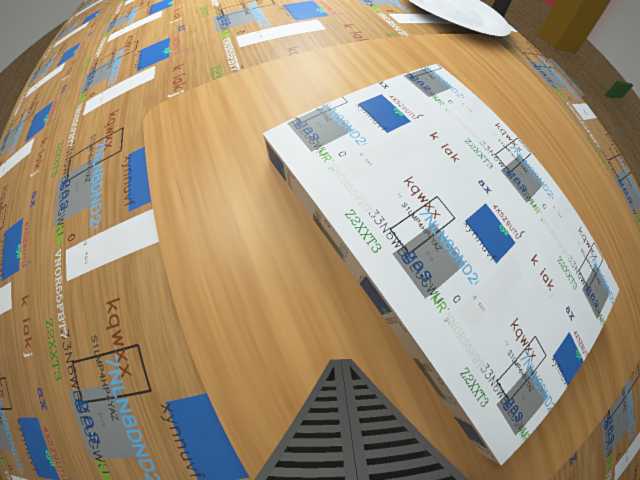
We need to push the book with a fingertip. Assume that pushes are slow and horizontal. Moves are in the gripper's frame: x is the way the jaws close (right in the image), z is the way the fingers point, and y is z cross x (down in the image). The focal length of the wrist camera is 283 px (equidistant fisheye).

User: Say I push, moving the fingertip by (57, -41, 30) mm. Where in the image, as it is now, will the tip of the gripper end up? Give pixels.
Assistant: (452, 257)

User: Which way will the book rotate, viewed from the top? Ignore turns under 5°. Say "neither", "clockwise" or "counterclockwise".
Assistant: neither

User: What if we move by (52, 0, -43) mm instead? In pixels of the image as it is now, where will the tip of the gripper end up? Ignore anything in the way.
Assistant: (492, 434)

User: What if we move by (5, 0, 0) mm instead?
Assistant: (350, 373)
